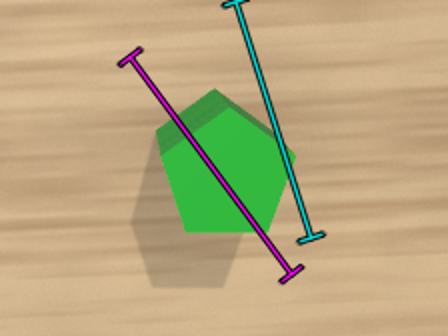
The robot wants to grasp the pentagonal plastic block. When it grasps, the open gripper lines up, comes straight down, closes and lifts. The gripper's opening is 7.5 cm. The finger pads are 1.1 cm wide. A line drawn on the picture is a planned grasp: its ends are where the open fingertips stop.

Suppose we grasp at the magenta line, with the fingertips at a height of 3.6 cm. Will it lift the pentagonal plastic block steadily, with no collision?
Yes
